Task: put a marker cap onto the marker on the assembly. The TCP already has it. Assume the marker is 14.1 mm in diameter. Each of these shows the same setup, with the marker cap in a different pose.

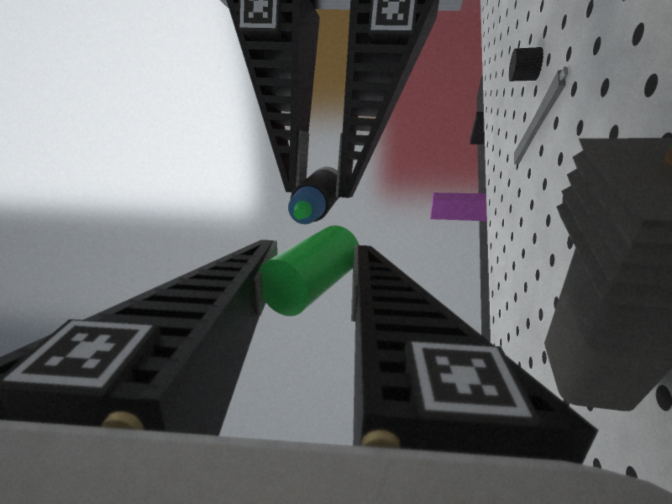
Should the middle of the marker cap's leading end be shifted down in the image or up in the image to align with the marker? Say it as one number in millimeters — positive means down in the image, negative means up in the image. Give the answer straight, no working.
-9.6
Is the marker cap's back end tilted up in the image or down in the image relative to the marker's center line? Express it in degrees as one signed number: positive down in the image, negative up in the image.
-2
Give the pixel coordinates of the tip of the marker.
(298, 213)

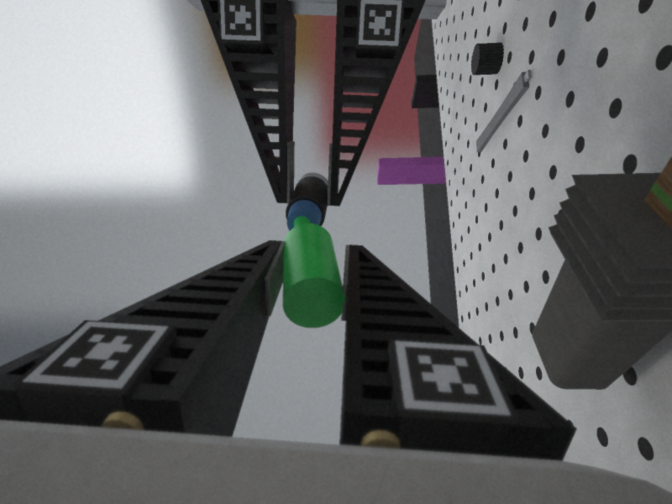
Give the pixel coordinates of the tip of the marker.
(300, 230)

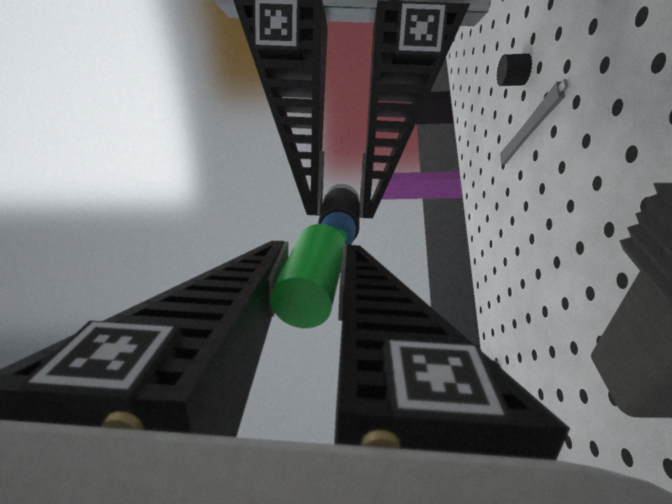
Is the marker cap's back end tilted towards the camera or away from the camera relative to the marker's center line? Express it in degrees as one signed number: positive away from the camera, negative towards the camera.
+3
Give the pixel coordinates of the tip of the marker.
(336, 243)

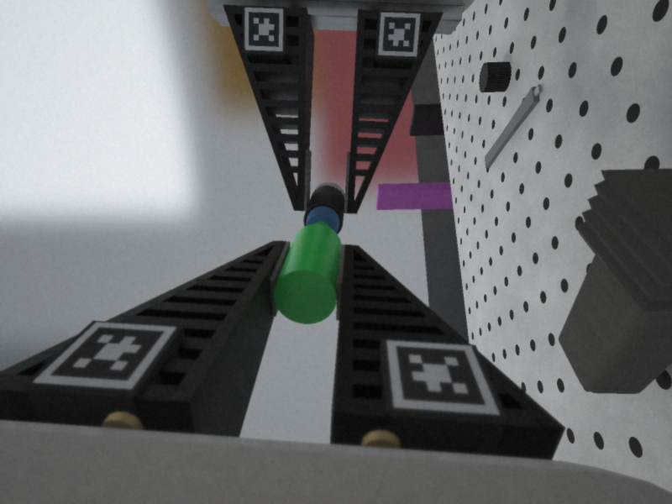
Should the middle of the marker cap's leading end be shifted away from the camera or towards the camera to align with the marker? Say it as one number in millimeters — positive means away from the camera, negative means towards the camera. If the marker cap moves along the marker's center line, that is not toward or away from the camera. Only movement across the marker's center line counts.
0.0
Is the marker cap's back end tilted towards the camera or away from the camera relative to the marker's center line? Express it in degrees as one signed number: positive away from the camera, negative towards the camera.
0
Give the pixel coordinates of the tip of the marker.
(320, 235)

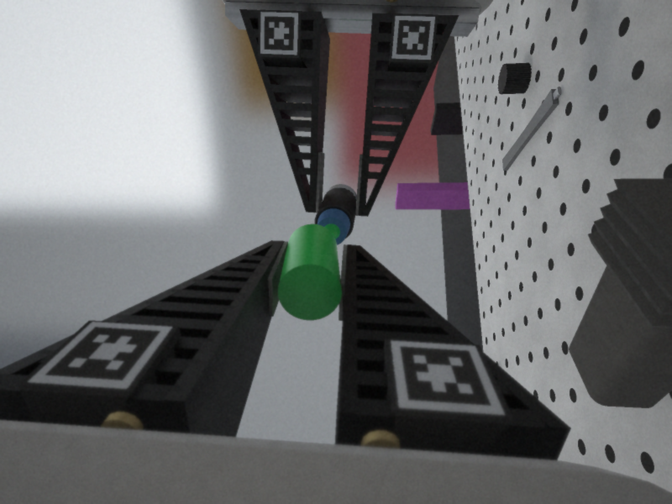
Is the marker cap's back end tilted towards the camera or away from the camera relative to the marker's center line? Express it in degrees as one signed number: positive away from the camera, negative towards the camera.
-5
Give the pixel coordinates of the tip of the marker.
(329, 237)

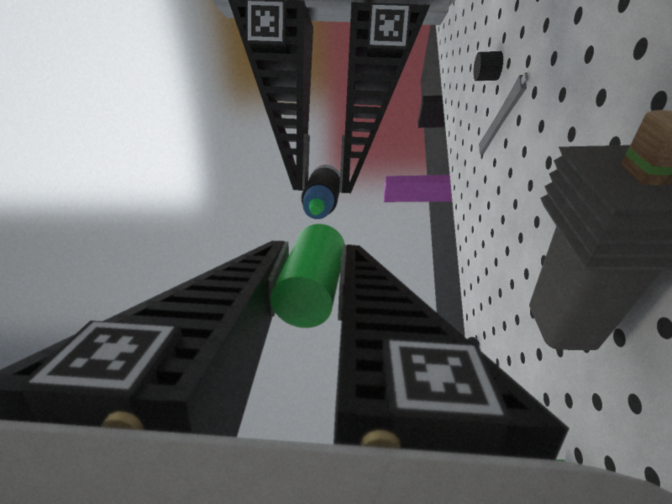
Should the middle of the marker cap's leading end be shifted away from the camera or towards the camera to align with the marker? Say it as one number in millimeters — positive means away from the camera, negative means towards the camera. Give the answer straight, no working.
-1.4
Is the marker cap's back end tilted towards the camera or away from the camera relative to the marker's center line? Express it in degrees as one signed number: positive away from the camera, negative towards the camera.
+3
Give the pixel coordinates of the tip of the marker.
(315, 210)

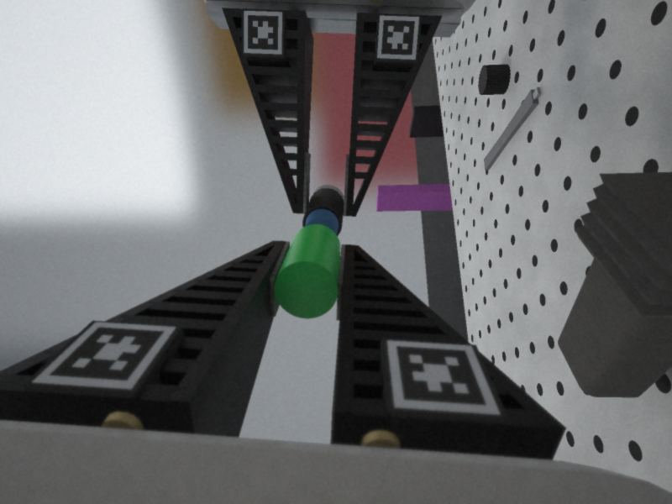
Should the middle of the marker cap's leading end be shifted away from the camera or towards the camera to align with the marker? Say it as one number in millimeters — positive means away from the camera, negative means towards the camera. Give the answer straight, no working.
+0.4
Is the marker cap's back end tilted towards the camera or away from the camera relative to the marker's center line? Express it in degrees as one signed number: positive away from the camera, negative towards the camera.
-4
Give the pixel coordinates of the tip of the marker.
(318, 237)
